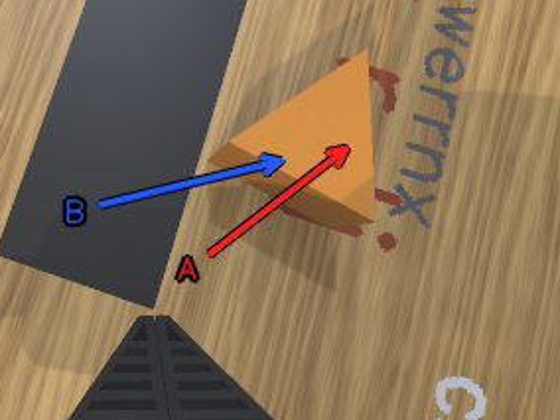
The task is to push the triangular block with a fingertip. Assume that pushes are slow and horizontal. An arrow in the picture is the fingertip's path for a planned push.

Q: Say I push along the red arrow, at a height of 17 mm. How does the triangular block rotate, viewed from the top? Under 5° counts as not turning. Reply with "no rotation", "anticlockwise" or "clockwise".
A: anticlockwise

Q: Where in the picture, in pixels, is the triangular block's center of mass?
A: (303, 146)

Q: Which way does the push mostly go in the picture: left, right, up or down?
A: right

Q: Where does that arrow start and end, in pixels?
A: From (210, 253) to (345, 149)
